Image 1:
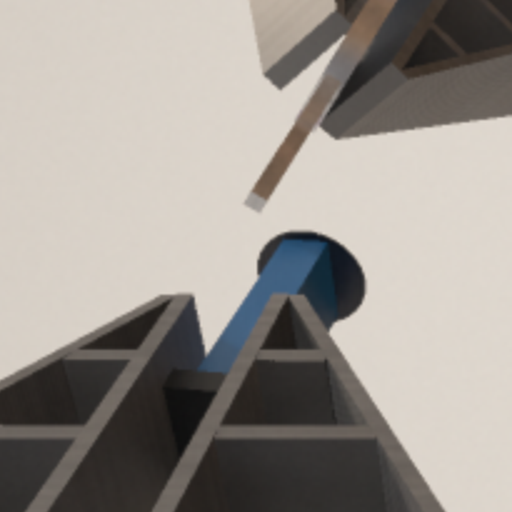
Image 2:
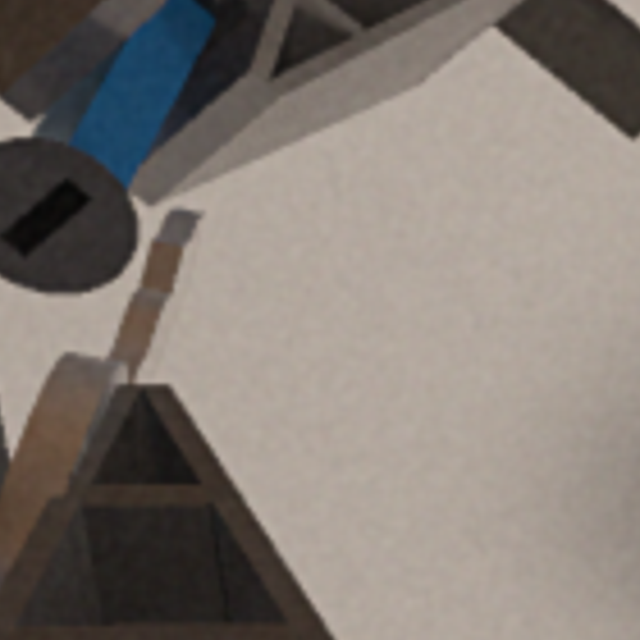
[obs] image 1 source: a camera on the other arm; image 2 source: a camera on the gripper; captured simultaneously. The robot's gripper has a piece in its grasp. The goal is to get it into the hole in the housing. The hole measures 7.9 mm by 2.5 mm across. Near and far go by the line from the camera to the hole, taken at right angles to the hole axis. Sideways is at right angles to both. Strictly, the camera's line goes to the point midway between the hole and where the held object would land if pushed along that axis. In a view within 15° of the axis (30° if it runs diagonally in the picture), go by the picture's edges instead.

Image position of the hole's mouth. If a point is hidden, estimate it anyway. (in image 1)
(311, 277)
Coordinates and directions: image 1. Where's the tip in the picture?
(255, 202)
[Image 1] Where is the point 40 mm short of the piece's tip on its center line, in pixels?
(353, 48)
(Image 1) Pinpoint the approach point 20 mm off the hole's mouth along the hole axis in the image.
(361, 194)
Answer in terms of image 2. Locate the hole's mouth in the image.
(45, 217)
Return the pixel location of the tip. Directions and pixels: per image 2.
(187, 223)
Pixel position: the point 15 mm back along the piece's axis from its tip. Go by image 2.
(138, 341)
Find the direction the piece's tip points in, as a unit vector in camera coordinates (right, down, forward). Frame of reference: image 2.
[0.00, -0.50, 0.87]
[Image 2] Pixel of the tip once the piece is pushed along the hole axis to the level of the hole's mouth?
(194, 207)
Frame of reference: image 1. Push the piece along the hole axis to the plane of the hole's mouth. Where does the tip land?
(248, 211)
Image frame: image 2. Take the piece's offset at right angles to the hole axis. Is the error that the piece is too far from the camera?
No
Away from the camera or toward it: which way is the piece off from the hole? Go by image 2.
toward
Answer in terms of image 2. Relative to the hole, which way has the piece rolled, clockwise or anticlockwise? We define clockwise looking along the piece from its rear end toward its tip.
Anticlockwise
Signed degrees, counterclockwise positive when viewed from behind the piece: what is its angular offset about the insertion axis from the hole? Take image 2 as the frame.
+34
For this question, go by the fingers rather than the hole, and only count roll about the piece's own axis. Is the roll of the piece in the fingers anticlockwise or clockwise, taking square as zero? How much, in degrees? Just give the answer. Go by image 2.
Clockwise, 15 deg
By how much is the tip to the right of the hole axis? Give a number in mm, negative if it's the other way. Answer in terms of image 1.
-10.5
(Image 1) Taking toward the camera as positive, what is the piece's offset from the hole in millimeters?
3.7 mm
